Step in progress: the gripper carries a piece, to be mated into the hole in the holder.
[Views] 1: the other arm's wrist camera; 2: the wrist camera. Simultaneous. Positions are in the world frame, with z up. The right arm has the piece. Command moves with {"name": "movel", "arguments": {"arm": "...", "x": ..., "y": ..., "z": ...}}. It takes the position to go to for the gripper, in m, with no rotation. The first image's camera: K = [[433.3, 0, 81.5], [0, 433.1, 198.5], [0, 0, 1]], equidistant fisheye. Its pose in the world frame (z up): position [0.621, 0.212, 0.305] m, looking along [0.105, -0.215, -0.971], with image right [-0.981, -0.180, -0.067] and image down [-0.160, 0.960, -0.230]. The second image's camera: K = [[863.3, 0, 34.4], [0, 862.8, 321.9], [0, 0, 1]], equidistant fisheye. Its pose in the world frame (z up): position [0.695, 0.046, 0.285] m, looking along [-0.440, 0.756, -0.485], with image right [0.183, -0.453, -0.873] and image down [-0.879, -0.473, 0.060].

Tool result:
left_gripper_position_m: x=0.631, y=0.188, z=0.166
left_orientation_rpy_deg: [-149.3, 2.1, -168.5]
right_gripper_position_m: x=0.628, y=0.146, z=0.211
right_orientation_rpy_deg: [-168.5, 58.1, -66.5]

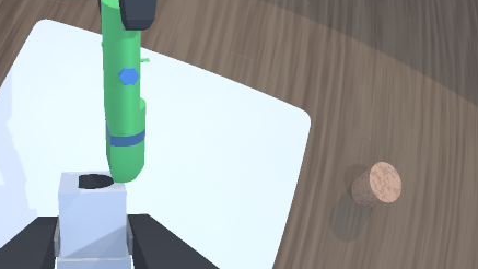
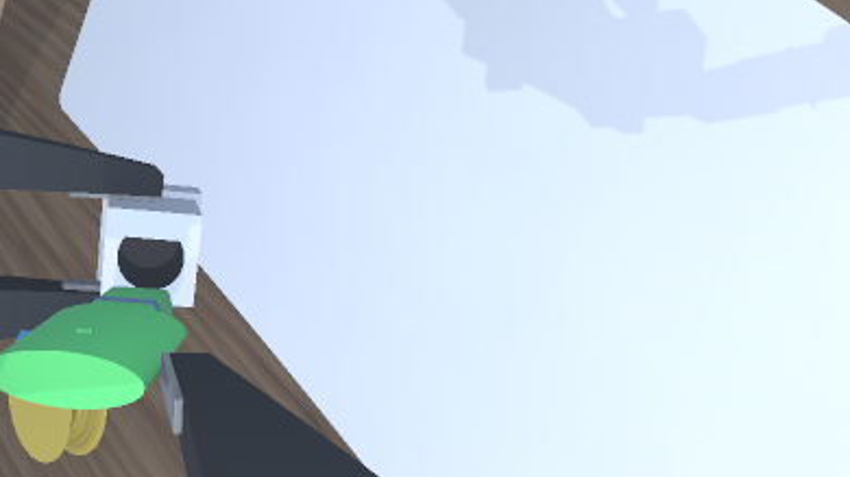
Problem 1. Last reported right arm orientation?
[-168.5, 58.1, -66.5]
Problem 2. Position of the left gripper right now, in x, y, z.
x=0.631, y=0.188, z=0.166
